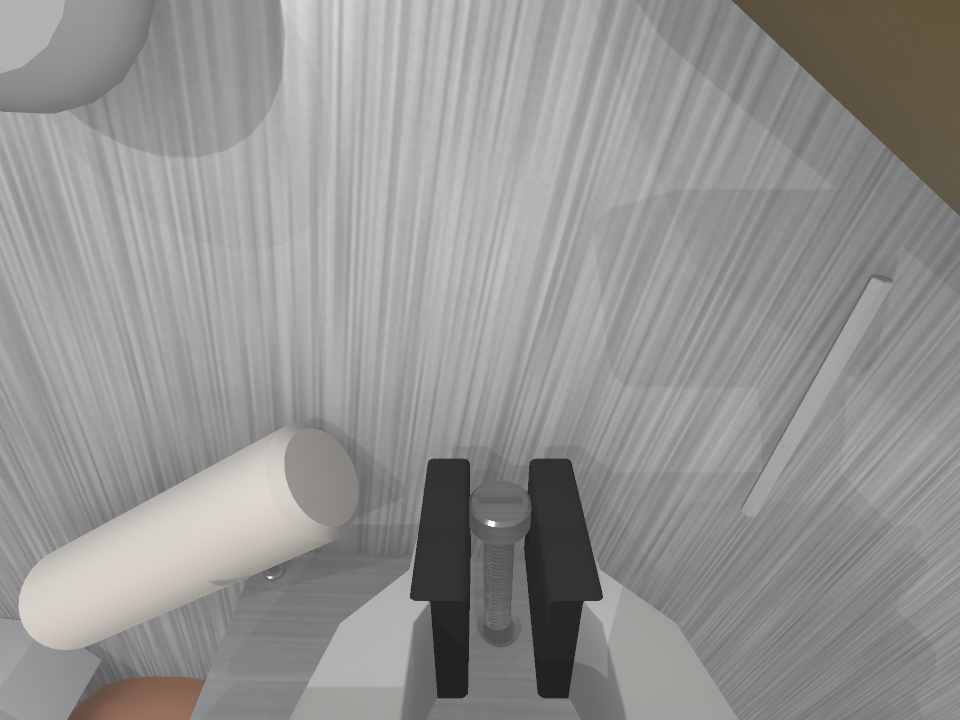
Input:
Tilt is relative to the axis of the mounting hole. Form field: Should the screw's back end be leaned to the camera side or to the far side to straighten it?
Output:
The back end should be leaned 5.0° to the camera side.
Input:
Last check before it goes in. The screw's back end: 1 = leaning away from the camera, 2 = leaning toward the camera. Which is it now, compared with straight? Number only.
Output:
1
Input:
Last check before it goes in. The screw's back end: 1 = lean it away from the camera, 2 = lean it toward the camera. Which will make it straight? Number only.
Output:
2
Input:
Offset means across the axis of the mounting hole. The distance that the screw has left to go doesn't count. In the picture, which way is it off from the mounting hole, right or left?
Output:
left
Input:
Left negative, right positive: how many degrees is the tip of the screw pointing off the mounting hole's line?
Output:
4.4°
